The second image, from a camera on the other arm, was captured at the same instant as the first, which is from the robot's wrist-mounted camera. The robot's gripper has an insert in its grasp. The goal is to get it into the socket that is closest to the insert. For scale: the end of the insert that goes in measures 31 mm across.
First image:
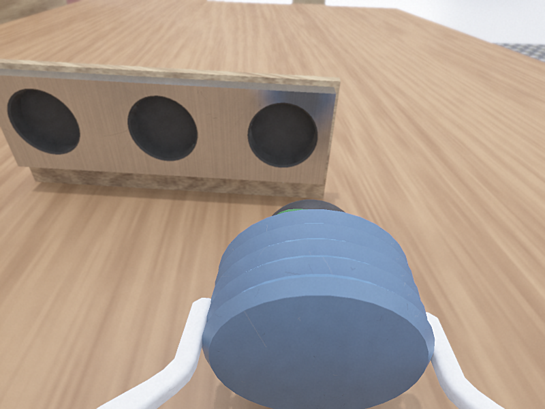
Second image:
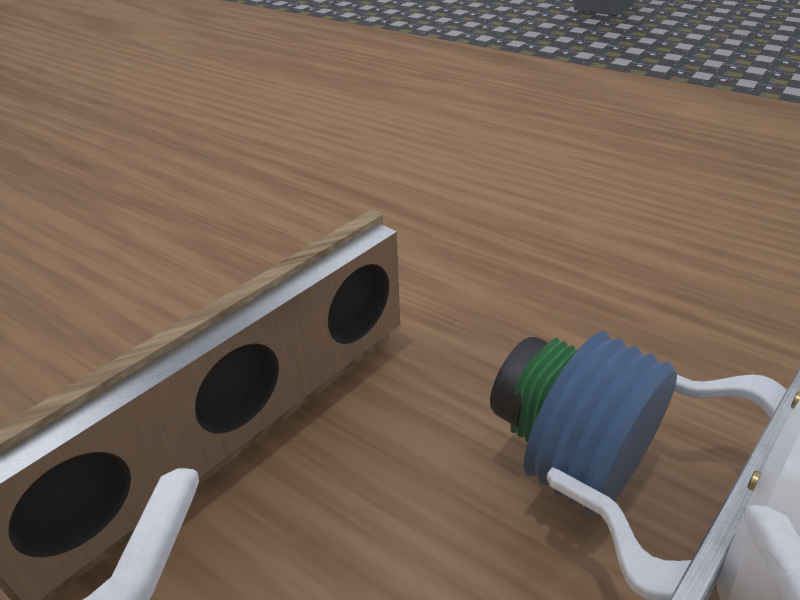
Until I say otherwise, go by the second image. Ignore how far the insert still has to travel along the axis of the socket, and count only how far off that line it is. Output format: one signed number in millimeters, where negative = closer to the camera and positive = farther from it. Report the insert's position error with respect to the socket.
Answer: 11

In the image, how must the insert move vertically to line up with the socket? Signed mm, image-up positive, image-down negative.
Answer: -5 mm

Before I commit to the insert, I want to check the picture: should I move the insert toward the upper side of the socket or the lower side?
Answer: Move it toward the lower side in the picture.
